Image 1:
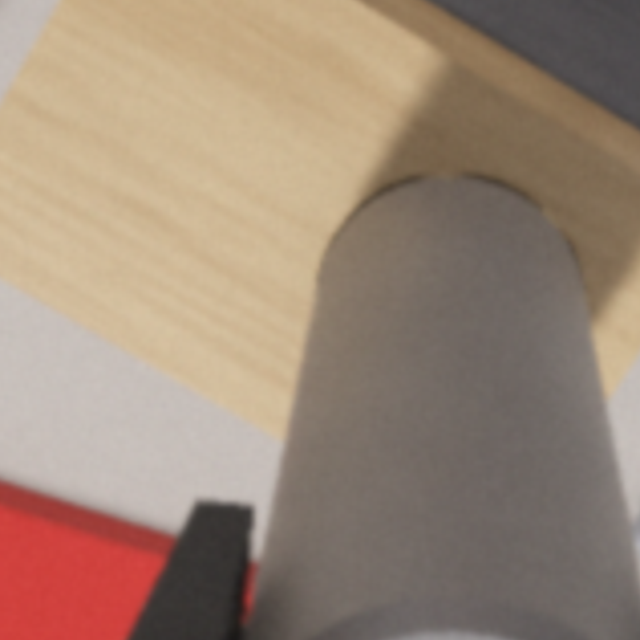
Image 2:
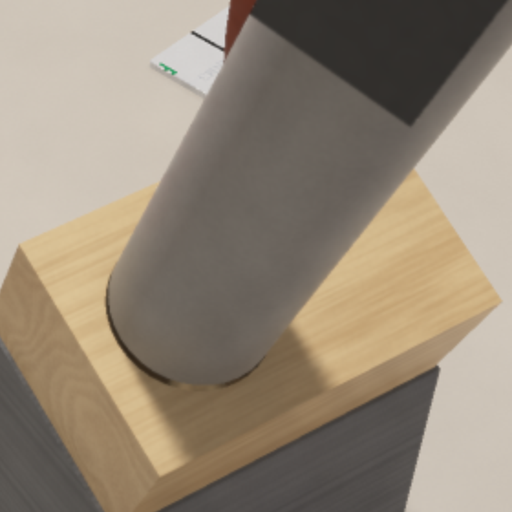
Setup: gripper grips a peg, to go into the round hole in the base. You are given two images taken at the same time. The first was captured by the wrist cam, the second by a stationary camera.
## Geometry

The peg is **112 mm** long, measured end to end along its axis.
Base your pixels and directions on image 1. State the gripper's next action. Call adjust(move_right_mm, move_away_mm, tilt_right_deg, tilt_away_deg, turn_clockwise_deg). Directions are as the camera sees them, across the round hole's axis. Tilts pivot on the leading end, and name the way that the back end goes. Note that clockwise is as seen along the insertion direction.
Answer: adjust(0.0, -0.1, 0, 0, 0)
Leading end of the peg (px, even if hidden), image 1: (449, 305)
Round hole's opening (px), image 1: (449, 304)
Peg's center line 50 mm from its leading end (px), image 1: (449, 470)
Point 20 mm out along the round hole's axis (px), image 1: (451, 361)
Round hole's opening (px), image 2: (190, 309)
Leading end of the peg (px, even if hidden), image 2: (190, 308)
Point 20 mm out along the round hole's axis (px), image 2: (228, 252)
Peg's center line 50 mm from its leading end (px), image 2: (297, 146)
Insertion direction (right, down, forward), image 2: [-0.19, 0.32, 0.93]
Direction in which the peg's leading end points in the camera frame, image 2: [-0.20, 0.33, 0.92]
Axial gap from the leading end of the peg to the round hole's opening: 0 mm
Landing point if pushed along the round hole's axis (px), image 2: (190, 309)
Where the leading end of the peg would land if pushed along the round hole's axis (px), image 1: (449, 305)
